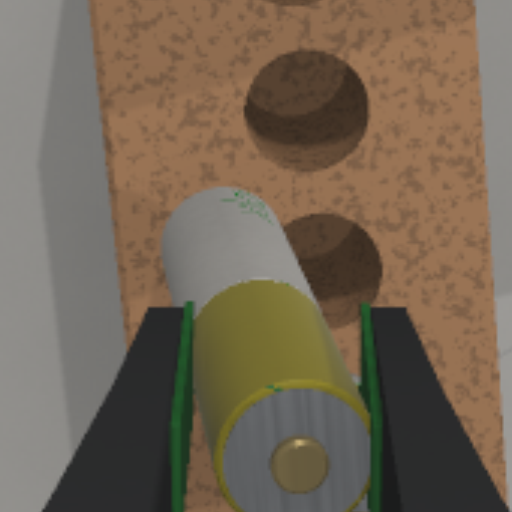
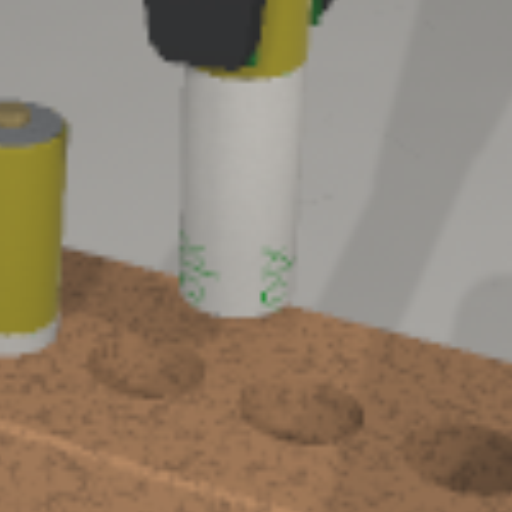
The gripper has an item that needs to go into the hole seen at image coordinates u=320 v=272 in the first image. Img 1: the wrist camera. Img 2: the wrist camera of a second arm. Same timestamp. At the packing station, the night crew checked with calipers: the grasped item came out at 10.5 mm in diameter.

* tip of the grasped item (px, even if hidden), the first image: (221, 244)
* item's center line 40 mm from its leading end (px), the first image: (288, 434)
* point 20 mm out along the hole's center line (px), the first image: (340, 349)
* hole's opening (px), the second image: (146, 366)
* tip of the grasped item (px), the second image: (236, 290)
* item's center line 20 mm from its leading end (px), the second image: (243, 99)
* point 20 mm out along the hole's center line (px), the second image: (162, 172)
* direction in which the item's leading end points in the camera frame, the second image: [0.08, 0.84, 0.54]
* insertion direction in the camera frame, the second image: [0.01, 0.87, 0.50]
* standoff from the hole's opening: 5.3 mm
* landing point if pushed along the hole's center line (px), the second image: (230, 338)
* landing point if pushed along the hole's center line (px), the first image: (220, 227)
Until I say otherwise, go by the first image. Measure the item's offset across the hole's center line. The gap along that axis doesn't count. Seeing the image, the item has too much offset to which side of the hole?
The left
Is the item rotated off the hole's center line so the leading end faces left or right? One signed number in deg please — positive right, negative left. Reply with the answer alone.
-4
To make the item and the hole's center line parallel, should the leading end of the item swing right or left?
right
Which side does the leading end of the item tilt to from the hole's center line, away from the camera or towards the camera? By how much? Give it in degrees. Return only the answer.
towards, 2°
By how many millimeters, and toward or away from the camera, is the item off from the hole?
5.7 mm toward the camera.
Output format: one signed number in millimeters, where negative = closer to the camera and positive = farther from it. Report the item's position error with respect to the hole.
-5.7
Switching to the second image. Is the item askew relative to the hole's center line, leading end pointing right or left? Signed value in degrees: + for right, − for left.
3
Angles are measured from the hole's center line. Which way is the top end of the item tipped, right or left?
It's tipped left.
